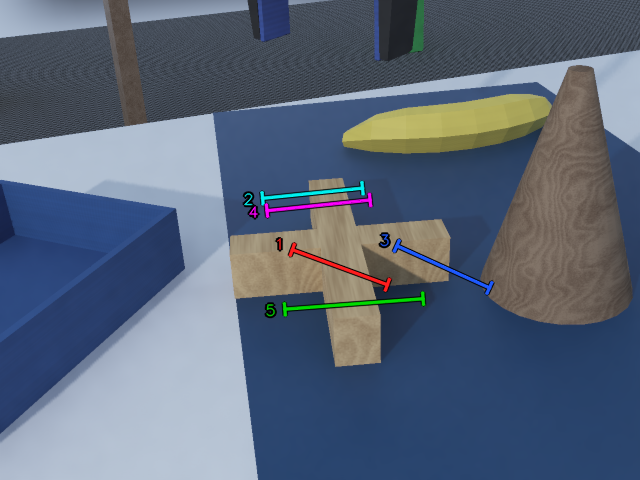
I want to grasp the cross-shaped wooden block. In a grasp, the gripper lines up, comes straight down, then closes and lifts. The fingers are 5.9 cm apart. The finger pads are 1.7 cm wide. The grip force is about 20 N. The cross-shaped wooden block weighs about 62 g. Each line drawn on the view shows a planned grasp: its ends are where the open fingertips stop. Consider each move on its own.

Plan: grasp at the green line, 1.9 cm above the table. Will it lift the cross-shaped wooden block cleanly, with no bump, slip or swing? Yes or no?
Yes

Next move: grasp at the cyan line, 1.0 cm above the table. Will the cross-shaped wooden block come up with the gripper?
No

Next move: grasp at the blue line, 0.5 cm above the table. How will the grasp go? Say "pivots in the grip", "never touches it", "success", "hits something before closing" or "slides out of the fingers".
hits something before closing
